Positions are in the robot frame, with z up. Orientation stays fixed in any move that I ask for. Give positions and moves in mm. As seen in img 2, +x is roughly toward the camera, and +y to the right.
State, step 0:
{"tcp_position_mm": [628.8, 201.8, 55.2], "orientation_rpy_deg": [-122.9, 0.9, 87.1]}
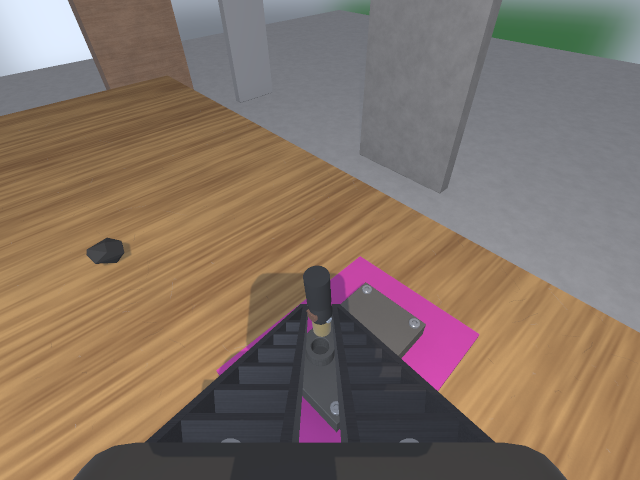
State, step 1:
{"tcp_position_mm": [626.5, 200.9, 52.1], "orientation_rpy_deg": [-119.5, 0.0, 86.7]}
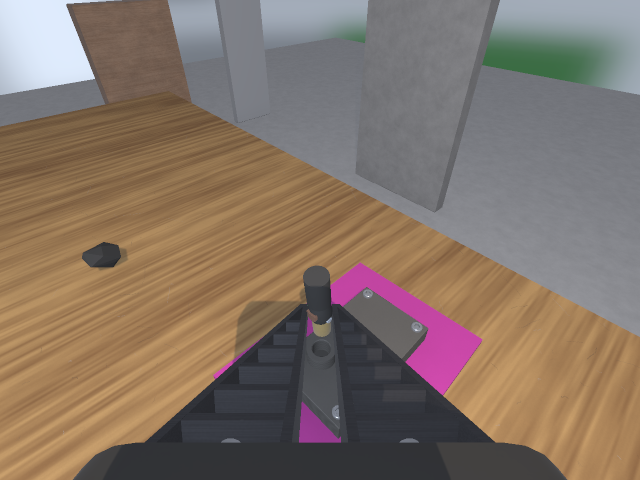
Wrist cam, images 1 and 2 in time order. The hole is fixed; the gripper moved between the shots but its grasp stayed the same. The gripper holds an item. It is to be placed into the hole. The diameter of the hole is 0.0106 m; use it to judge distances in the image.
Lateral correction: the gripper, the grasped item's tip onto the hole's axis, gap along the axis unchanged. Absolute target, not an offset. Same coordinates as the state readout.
[630.9, 200.3, 52.1]

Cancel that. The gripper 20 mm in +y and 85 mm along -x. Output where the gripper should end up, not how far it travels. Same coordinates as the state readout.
[541.5, 220.9, 52.1]

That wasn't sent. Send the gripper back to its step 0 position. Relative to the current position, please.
[2.3, 0.9, 3.1]
